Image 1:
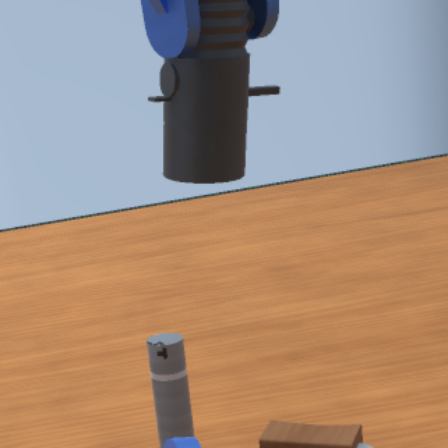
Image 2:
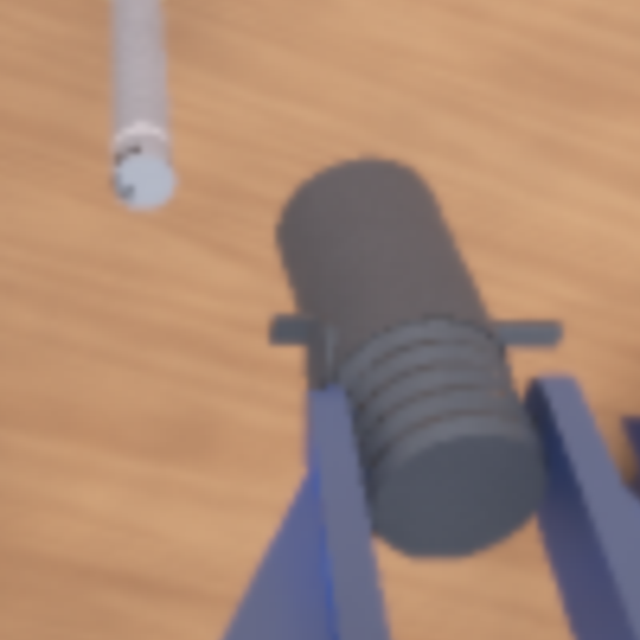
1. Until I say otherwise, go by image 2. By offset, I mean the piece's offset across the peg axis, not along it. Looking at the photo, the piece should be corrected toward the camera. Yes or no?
No
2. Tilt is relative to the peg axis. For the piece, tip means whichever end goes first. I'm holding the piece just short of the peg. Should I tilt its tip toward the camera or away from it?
Away from the camera.
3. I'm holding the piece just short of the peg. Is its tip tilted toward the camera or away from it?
Toward the camera.
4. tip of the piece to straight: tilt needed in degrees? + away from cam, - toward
+6°
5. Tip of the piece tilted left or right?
Left
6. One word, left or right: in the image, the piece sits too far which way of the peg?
right
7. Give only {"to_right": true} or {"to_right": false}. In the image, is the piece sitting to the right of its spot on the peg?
{"to_right": true}
